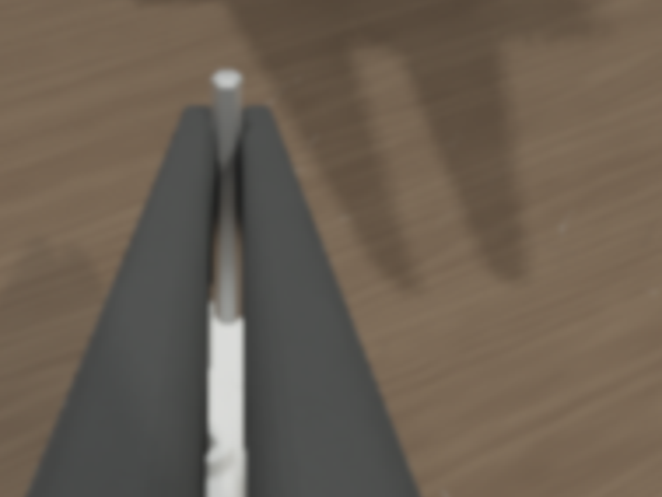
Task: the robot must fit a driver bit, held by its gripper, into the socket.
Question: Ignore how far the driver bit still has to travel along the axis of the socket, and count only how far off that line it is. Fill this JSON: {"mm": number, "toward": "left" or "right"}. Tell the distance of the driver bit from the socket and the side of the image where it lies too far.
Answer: {"mm": 3.3, "toward": "right"}
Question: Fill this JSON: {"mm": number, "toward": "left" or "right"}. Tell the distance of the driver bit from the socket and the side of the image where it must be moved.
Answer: {"mm": 3.3, "toward": "left"}
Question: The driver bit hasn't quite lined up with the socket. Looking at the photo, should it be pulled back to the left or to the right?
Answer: It should be pulled back to the left.
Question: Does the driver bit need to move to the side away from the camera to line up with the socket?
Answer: No
